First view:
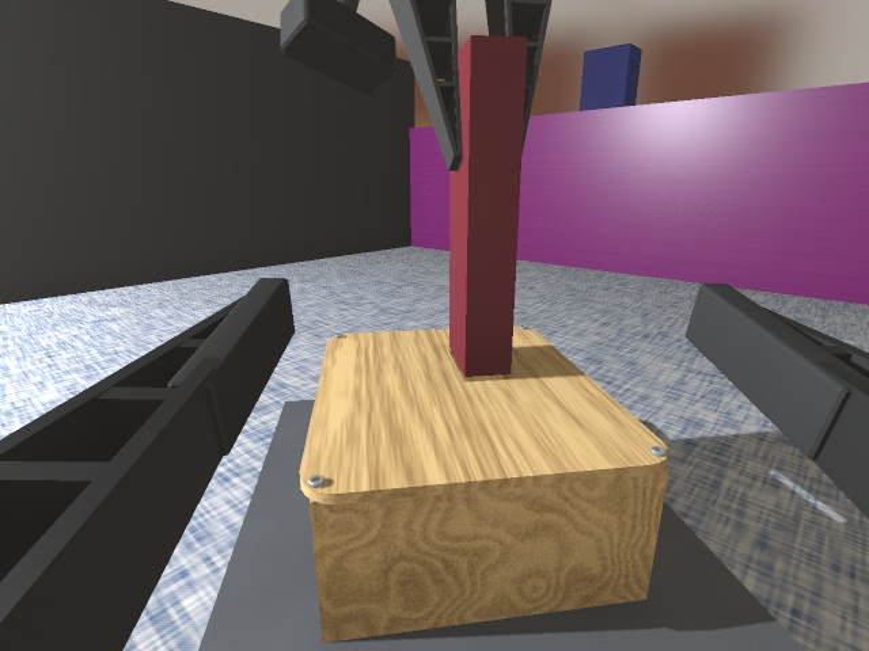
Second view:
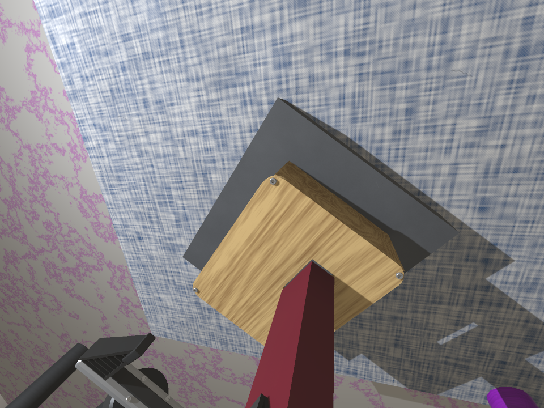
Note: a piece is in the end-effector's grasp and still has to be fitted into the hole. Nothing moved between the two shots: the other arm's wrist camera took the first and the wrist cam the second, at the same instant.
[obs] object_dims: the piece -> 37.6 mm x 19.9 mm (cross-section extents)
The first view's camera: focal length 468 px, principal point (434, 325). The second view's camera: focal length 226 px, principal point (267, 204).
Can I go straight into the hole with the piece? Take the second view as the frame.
Yes. It's lined up and straight, so guide it straight in.
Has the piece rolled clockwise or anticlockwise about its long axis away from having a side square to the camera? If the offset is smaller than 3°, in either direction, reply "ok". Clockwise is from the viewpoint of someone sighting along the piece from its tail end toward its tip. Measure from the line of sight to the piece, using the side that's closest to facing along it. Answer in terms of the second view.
Clockwise
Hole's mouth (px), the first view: (477, 363)
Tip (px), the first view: (477, 359)
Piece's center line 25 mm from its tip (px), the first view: (479, 306)
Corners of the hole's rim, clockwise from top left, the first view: (448, 350), (488, 348), (511, 379), (464, 382)
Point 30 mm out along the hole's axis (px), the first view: (479, 300)
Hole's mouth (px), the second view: (307, 282)
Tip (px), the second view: (306, 284)
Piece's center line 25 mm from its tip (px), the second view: (302, 310)
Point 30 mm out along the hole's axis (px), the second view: (302, 313)
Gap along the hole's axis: 2.2 mm
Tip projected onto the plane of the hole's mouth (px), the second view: (307, 282)
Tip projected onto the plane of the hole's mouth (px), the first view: (477, 363)
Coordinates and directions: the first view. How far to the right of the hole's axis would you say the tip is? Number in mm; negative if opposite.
0.0
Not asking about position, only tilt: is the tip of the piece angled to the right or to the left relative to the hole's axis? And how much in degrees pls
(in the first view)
0°
